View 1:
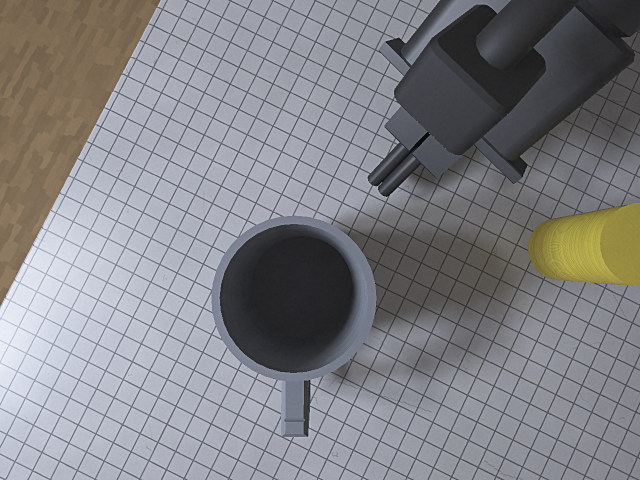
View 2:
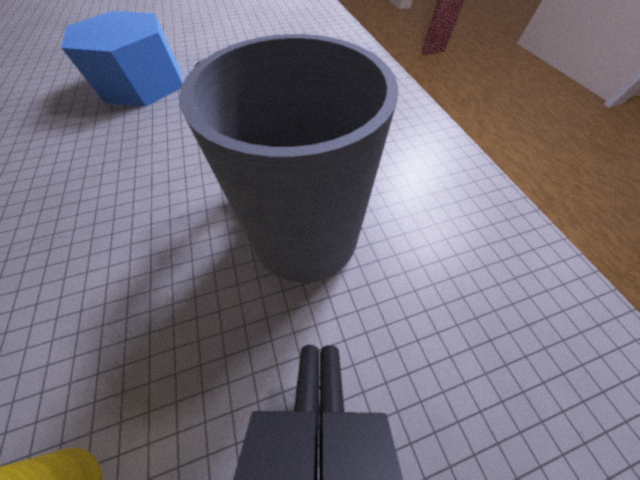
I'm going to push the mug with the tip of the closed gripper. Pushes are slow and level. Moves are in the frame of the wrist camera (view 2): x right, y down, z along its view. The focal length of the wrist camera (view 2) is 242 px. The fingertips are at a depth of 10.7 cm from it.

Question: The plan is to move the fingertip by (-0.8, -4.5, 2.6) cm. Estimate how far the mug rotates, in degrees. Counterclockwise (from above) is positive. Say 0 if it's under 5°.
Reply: 0

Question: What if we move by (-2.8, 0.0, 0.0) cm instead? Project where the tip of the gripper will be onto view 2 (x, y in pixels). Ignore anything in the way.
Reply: (255, 364)

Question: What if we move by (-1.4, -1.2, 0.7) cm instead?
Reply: (290, 331)

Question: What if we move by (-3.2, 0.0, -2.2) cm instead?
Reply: (229, 396)
